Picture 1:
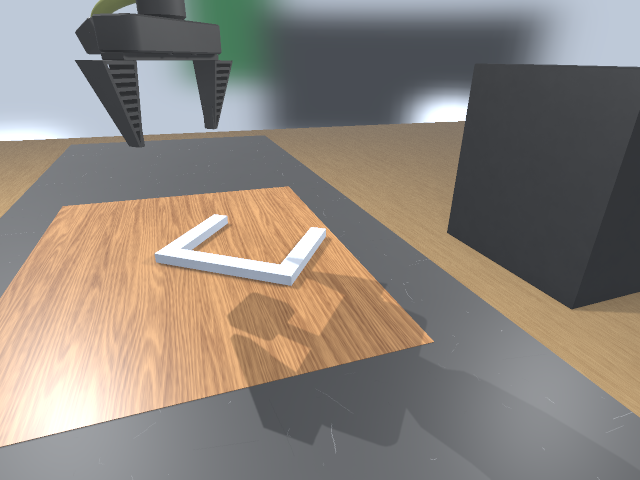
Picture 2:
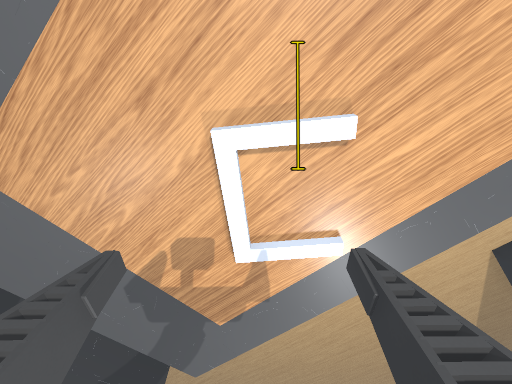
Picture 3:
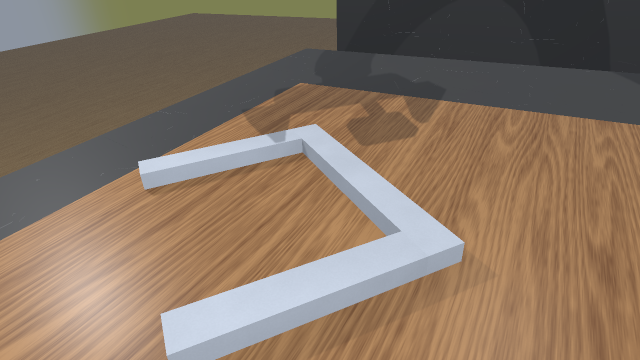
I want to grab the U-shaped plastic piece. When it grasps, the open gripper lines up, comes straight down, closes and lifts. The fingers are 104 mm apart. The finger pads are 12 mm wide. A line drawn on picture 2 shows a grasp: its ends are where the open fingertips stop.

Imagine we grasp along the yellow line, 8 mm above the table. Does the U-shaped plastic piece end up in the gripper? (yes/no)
yes

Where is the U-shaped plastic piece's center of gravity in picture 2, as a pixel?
(269, 201)
